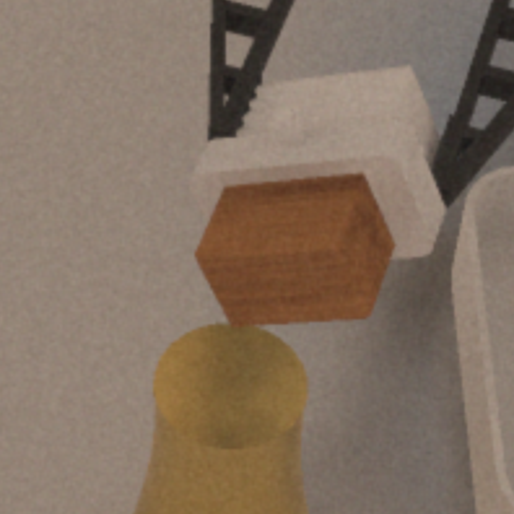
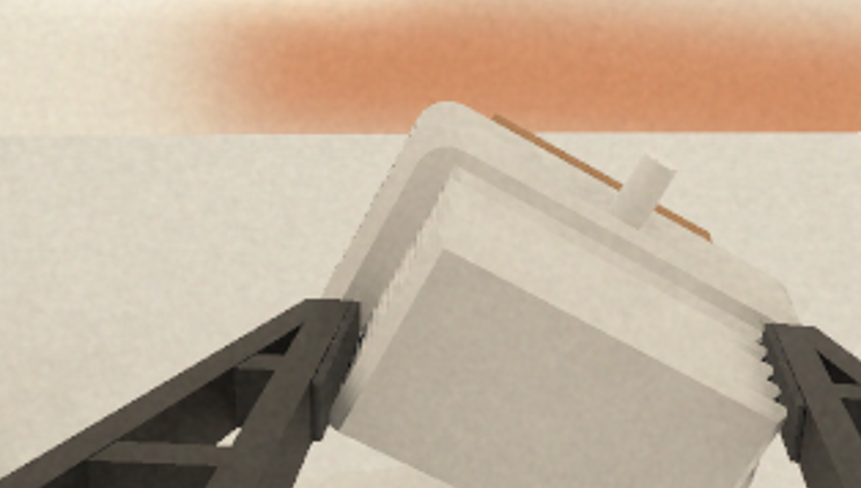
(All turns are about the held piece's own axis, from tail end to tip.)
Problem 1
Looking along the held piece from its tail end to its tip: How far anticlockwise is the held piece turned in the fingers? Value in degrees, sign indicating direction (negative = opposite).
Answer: -26.2
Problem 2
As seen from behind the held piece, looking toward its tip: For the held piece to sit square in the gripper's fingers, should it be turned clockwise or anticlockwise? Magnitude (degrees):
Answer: anticlockwise, 26.2°
